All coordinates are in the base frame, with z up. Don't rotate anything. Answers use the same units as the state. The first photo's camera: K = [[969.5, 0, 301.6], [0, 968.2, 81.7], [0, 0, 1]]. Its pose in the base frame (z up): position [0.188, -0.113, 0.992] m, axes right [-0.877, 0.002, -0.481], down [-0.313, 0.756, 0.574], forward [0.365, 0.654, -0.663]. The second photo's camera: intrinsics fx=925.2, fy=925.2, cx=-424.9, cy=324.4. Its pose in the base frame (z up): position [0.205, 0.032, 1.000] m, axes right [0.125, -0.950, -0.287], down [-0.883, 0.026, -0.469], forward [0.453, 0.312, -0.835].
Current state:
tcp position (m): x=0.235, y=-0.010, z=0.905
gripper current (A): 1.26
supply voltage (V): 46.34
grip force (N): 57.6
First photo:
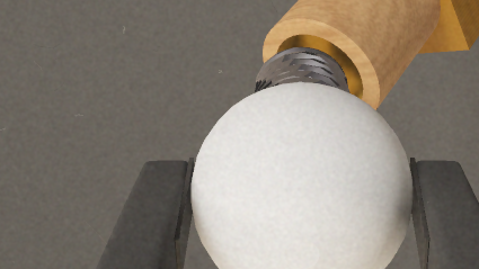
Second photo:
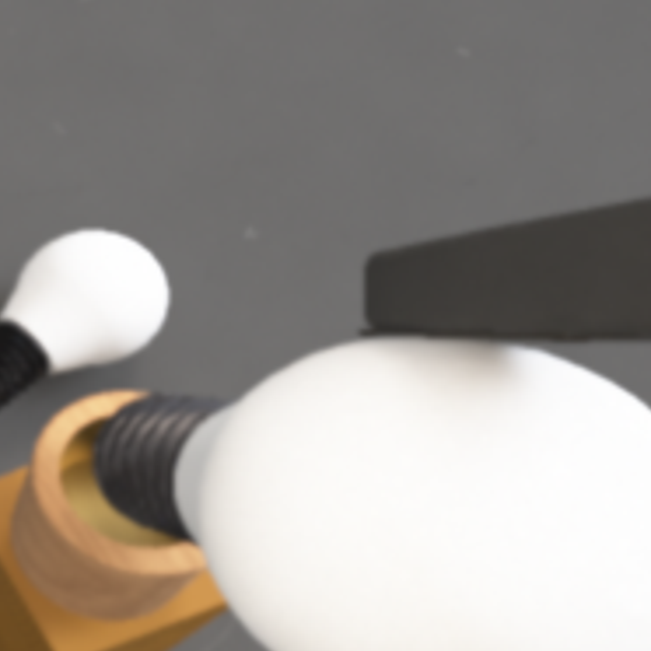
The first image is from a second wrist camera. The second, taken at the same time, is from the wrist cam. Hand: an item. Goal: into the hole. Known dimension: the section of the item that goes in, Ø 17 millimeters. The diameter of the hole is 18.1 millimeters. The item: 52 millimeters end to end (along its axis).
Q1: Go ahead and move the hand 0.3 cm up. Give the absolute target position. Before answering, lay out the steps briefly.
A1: Now at x=0.235, y=-0.010, z=0.905
Move by x=0.000, y=0.000, z=0.003
x: 0.235 + 0.000 = 0.235
y: -0.010 + 0.000 = -0.010
z: 0.905 + 0.003 = 0.908
Answer: x=0.235, y=-0.010, z=0.908
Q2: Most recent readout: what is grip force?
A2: 57.6 N
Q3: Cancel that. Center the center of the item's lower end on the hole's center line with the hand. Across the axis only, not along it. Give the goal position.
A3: x=0.235, y=-0.009, z=0.905
